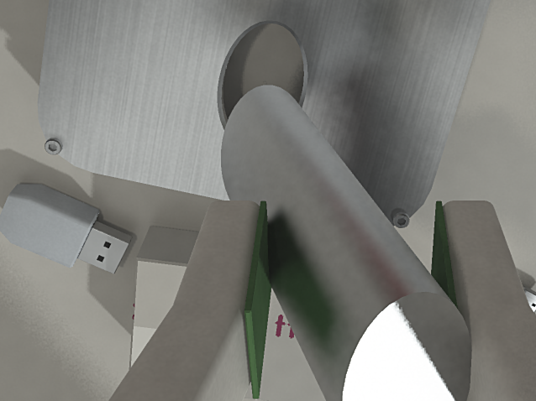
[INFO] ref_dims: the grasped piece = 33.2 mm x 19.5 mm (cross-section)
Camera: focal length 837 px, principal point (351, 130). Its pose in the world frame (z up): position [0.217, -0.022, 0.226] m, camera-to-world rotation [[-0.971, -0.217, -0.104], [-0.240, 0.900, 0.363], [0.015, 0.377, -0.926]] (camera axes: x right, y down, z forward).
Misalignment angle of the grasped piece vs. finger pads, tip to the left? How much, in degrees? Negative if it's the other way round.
21

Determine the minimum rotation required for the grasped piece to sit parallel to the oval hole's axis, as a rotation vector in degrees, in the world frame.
[-1, 20, 0]

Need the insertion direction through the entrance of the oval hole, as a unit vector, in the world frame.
[0.00, 0.00, -1.00]

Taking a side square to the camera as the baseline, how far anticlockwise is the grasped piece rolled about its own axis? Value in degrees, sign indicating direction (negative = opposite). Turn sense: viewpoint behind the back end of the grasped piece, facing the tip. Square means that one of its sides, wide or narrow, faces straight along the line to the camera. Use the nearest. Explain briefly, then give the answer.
Across its tip, its midline runs from (221, 165) to (310, 150)
Square to the camera, that would run from (226, 181) to (306, 134)
So it's rolled about 25° clockwise
So: -25

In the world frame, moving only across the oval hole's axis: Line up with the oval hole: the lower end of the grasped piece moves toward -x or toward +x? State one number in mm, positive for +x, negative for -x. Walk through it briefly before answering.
Move to the right ≈ -4.5 mm, along [-1.00, 0.00, 0.00]
Move further from the camera ≈ 0.1 mm, along [0.00, 1.00, 0.00]
x: -4.5 × -1.0 + 0.1 × 0.0 = 4.5 mm
So: 4.5

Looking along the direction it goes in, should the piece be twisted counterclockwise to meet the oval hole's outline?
No.

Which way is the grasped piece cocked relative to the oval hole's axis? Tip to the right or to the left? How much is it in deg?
20 deg left
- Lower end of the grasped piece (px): (266, 157)
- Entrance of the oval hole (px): (262, 87)
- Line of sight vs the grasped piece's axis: 31 deg
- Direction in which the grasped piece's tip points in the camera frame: [-0.35, -0.41, 0.84]
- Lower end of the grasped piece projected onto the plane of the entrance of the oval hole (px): (279, 91)
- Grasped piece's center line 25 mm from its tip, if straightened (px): (256, 213)
